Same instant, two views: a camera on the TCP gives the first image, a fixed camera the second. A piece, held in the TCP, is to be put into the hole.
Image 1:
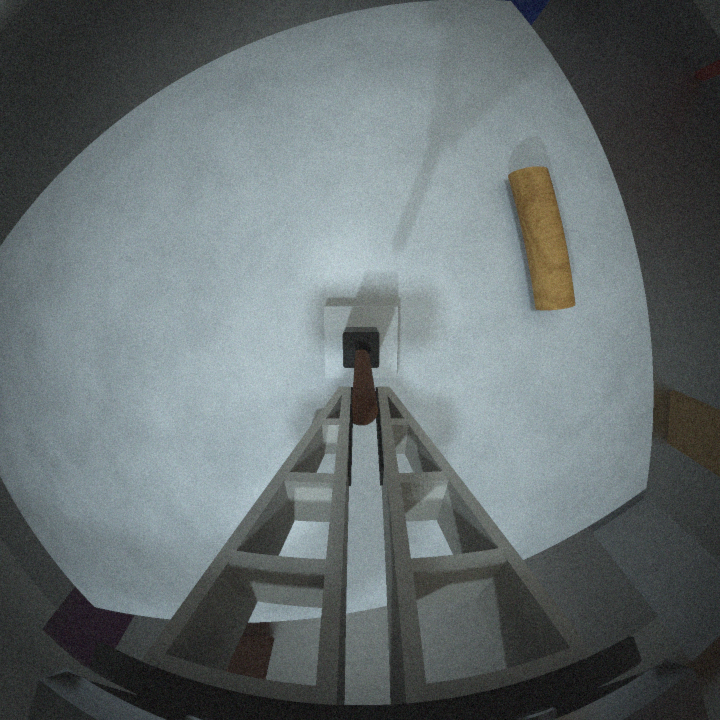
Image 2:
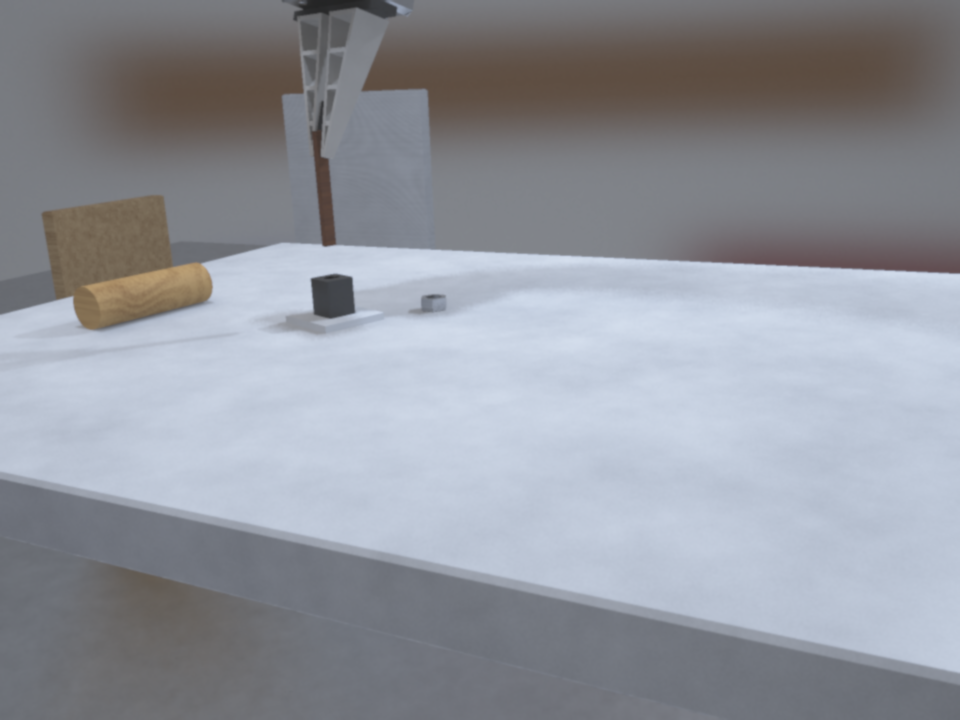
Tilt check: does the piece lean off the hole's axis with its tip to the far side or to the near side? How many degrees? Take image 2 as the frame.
0°
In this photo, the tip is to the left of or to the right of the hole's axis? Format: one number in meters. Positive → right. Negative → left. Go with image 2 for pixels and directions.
0.0003
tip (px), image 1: [360, 358]
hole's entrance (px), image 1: [361, 350]
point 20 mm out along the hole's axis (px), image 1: [361, 357]
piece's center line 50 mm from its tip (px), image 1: [361, 389]
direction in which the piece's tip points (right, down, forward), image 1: [0.00, -0.21, 0.98]
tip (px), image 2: [329, 245]
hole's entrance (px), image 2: [331, 277]
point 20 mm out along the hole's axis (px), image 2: [328, 246]
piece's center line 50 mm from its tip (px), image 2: [321, 164]
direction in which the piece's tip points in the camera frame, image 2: [0.04, 0.96, 0.29]
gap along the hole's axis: 0.0202 m
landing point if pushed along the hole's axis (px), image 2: [332, 277]
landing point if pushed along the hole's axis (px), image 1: [360, 350]
